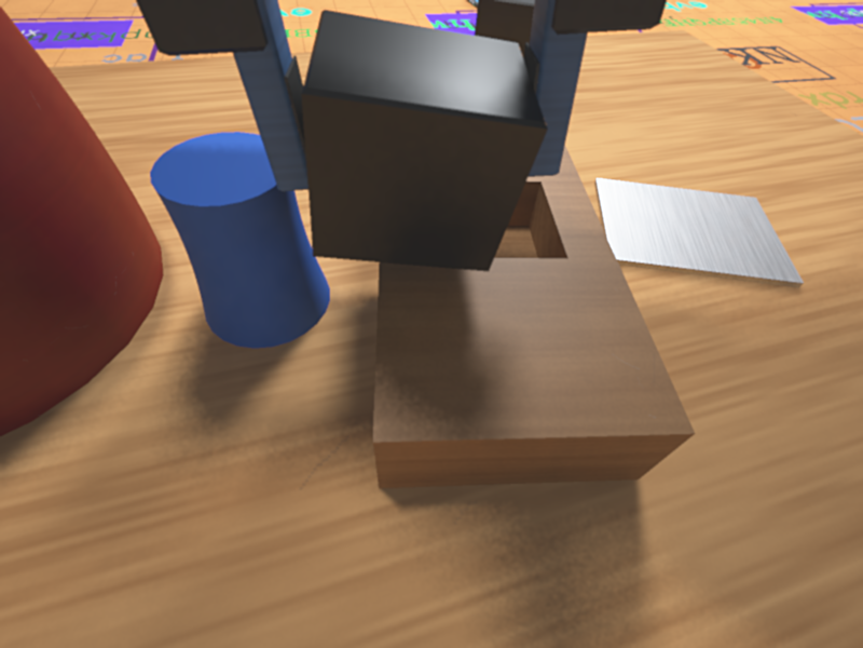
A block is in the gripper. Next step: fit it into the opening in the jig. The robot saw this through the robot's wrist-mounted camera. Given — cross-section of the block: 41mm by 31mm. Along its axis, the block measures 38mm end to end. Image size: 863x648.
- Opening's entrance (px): [477, 215]
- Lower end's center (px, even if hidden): [402, 221]
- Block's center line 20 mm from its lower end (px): [413, 150]
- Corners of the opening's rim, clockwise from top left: [399, 178], [541, 181], [568, 258], [399, 257]
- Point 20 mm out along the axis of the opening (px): [487, 153]
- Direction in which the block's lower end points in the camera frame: [-0.17, 0.57, 0.80]
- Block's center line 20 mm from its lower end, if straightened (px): [403, 147]
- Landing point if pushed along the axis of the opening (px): [402, 251]
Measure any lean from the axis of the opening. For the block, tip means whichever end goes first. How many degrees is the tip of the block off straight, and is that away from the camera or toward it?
3°, away from the camera
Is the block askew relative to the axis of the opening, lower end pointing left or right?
Left
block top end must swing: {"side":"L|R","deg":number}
{"side":"L","deg":7}
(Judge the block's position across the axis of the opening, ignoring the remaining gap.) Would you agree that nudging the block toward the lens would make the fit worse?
Yes
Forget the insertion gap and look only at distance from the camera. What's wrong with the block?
Too close to the camera.
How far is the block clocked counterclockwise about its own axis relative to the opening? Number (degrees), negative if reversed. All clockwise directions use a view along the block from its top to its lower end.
0
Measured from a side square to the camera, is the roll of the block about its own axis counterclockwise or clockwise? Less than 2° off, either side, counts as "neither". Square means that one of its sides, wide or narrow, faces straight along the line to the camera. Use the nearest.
Counterclockwise
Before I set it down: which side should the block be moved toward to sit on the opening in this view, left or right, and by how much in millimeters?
Right, 20.2 millimeters
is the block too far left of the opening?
yes
